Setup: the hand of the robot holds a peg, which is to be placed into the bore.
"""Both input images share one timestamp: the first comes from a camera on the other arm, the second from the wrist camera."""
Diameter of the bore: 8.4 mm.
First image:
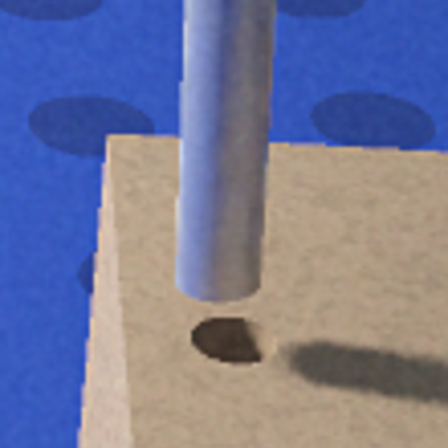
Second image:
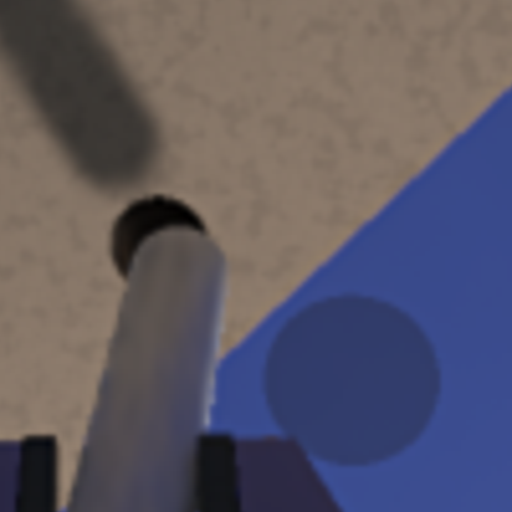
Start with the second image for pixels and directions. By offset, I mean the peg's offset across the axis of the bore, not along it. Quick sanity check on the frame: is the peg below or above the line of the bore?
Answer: Below
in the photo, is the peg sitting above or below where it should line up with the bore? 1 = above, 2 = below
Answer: 2
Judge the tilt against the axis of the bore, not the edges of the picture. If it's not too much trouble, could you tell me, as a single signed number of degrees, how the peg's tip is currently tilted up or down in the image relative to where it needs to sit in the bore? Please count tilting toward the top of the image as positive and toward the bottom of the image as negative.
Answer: +4.2°
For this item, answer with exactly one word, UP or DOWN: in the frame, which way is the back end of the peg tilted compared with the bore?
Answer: DOWN
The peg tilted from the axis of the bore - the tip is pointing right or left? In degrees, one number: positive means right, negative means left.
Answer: -1.2
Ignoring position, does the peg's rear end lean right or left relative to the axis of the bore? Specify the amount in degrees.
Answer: 1.2° right
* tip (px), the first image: (218, 281)
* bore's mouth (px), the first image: (234, 340)
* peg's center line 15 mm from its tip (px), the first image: (224, 132)
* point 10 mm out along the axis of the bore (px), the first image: (246, 247)
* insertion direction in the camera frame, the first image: [-0.08, 0.74, 0.67]
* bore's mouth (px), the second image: (159, 244)
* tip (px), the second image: (179, 275)
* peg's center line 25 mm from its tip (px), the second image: (159, 374)
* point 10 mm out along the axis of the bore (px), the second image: (148, 270)
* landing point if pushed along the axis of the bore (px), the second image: (186, 257)
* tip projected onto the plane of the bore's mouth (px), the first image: (210, 344)
